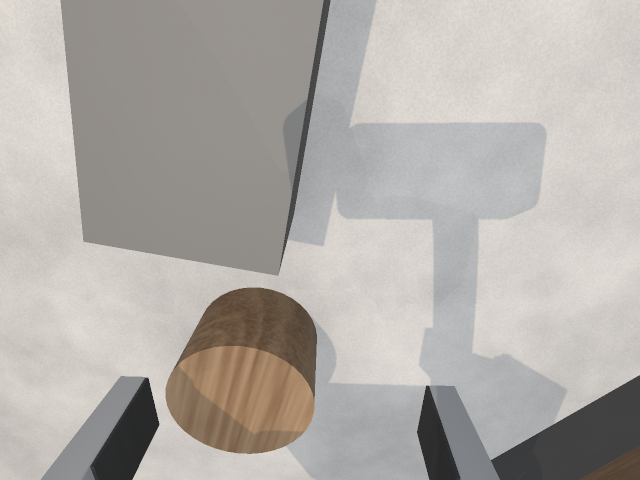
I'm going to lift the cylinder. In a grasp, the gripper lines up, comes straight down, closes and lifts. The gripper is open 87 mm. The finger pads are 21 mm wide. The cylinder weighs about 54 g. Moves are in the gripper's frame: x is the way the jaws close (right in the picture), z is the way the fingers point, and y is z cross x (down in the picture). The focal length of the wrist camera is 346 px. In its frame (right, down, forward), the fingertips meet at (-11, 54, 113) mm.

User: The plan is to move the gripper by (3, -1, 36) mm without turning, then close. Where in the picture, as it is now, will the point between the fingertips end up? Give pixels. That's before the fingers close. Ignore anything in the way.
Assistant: (303, 331)

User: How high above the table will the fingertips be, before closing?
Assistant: 13 mm

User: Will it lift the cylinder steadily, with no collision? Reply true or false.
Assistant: false

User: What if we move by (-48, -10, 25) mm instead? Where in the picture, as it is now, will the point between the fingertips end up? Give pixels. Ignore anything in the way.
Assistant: (167, 327)

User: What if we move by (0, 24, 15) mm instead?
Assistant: (292, 418)
